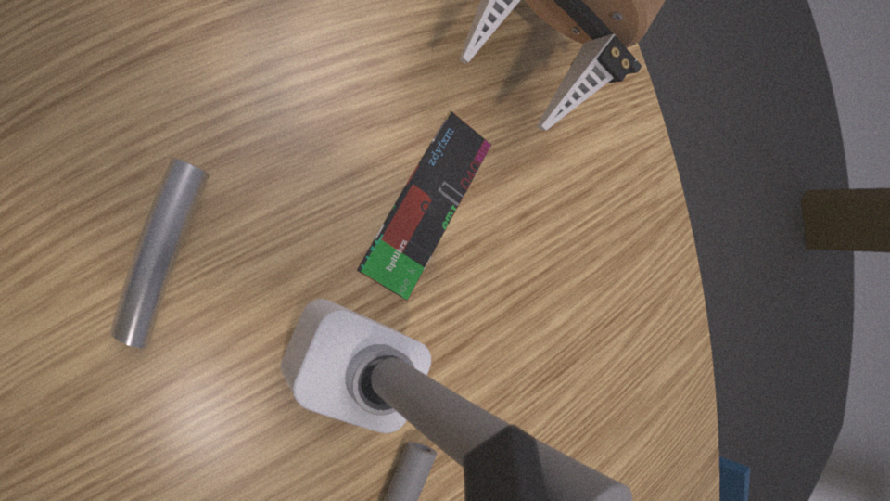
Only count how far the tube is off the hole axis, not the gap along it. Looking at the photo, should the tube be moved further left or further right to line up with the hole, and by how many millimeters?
Further left, 2.1 mm
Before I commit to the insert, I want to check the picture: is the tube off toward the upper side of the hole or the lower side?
It's off toward the upper side in the picture.
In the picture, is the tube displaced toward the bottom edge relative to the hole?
No
